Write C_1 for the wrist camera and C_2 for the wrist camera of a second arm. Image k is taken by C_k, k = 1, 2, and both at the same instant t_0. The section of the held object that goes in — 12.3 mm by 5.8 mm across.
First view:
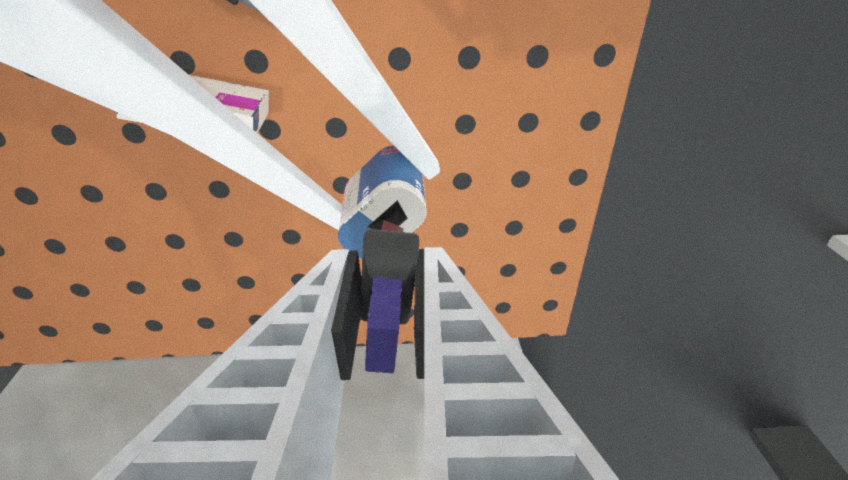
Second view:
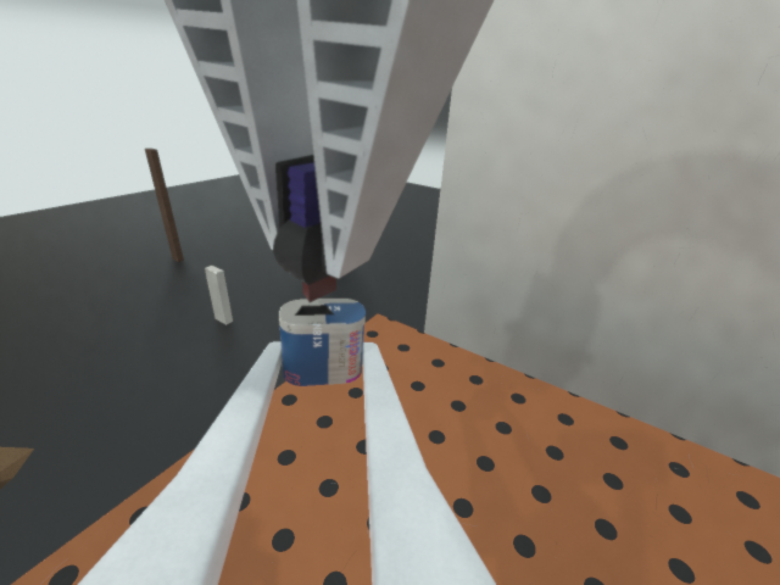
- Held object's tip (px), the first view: [392, 237]
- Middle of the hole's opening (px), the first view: [389, 220]
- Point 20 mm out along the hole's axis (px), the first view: [389, 264]
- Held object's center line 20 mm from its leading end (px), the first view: [387, 282]
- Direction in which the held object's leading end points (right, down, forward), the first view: [0.00, -0.56, 0.83]
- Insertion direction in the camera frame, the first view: [-0.05, -0.60, 0.80]
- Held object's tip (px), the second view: [317, 293]
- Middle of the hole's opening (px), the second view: [314, 310]
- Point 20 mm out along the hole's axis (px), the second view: [313, 256]
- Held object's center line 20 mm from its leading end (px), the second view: [316, 240]
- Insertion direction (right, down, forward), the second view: [-0.08, 0.88, 0.47]
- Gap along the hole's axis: 5.5 mm
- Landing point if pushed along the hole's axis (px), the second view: [317, 306]
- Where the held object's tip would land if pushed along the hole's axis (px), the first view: [392, 226]
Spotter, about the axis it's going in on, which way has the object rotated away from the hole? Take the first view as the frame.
Counterclockwise
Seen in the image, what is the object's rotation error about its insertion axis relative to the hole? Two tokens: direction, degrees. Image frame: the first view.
anticlockwise 40
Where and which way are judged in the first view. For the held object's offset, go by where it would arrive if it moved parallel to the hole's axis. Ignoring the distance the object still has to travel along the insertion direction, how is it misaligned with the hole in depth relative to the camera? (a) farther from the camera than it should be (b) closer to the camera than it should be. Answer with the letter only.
a
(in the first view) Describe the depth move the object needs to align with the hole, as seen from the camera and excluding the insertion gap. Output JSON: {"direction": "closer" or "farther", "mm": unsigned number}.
{"direction": "closer", "mm": 2.2}
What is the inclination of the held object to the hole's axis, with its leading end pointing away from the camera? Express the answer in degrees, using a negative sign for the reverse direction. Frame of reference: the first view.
3
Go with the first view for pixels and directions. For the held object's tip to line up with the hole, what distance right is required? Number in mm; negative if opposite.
-0.8
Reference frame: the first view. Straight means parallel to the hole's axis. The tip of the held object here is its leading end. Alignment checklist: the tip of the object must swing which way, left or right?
left
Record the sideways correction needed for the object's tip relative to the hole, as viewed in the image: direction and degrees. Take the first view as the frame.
Left, 3°
